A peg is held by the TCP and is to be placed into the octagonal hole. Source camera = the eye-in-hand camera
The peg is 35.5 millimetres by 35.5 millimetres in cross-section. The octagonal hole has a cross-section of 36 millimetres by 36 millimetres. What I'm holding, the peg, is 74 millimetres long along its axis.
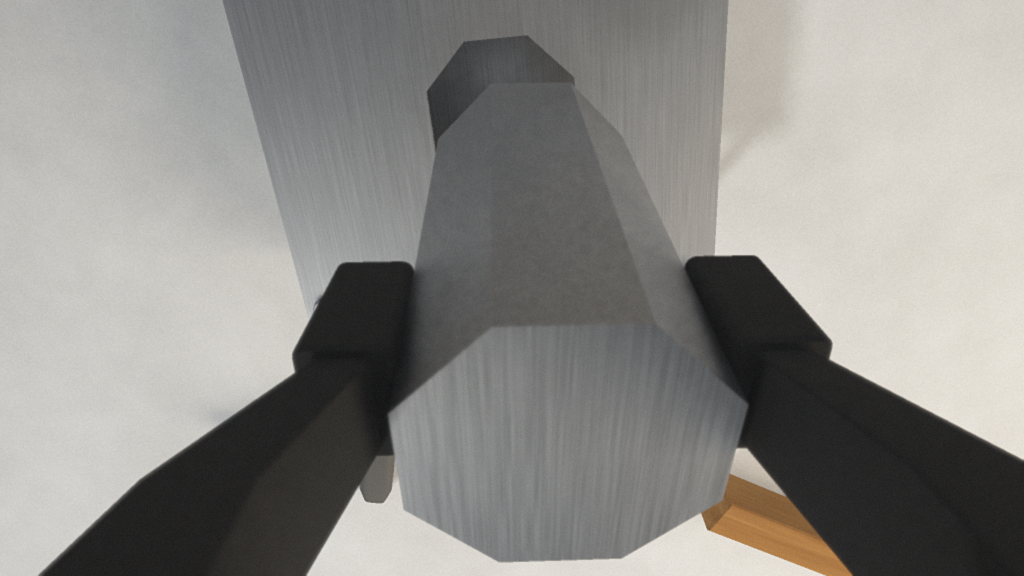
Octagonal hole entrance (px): [503, 115]
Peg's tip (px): [529, 172]
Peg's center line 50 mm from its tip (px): [549, 324]
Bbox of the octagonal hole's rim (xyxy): [427, 36, 576, 187]
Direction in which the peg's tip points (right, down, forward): [-0.03, -0.56, 0.83]

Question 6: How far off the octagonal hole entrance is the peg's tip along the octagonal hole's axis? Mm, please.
Unclear from nearly end-on: roughly 25 to 43 mm. A side view would help.
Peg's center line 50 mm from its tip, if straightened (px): [546, 284]
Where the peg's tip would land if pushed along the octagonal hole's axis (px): [523, 130]

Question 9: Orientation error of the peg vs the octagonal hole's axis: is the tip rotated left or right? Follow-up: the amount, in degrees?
Left, 0.6°

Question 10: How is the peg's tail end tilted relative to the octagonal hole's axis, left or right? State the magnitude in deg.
Right, 0.6°

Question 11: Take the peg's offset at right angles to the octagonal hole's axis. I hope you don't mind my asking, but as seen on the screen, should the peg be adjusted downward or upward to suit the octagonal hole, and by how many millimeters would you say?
Upward, 3.6 mm

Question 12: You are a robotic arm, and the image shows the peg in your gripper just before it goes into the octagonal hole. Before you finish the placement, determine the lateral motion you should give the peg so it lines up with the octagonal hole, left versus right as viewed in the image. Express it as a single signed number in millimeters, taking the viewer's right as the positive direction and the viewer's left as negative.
-5.2 mm

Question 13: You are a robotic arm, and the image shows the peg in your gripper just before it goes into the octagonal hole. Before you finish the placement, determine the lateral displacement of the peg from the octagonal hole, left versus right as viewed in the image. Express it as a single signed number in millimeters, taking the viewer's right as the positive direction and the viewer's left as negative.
+5.2 mm

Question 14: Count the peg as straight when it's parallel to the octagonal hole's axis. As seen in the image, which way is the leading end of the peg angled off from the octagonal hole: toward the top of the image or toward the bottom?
top
